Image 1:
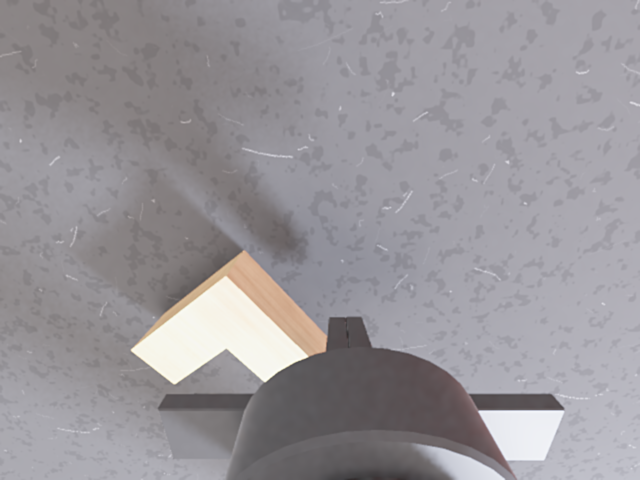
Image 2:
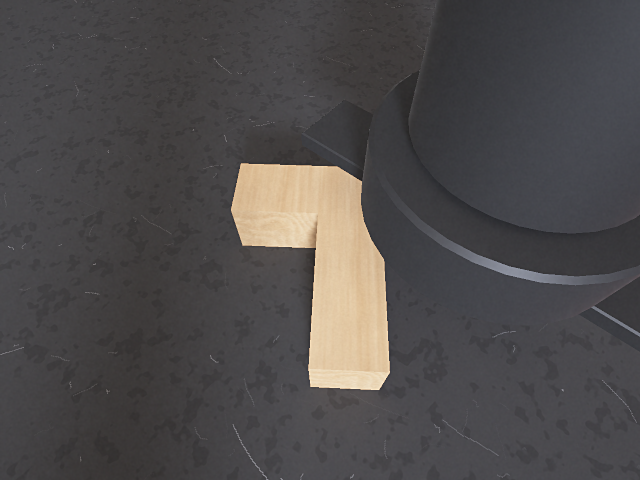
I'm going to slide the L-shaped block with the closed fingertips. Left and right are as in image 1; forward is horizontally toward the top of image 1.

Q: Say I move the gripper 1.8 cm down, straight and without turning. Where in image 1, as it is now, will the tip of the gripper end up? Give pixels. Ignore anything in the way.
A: (342, 307)

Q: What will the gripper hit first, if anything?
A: Nothing
